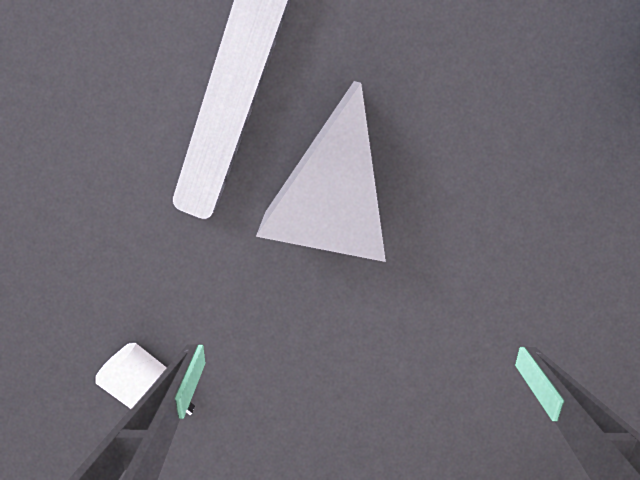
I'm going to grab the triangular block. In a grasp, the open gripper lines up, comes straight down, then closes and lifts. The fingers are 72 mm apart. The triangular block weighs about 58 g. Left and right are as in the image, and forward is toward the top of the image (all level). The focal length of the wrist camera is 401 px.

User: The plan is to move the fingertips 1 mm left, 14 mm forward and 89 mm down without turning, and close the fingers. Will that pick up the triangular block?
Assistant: Yes.

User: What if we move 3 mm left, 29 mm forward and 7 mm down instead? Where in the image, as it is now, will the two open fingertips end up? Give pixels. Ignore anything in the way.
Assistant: (185, 225) and (513, 228)

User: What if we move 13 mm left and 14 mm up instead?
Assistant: (119, 400) and (484, 402)

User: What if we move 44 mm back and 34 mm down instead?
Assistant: (244, 392) and (449, 393)

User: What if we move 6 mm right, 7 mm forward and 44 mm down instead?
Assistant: (255, 249) and (477, 251)
